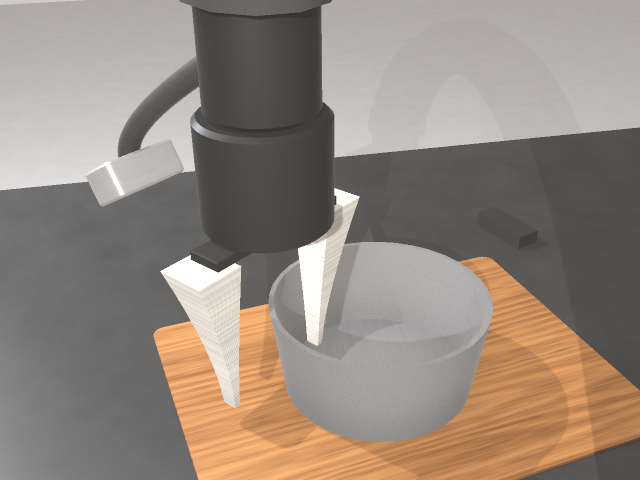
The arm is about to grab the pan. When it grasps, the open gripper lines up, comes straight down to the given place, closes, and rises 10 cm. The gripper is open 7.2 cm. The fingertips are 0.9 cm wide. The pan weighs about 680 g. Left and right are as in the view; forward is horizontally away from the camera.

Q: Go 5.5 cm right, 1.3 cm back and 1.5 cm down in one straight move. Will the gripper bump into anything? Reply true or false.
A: false
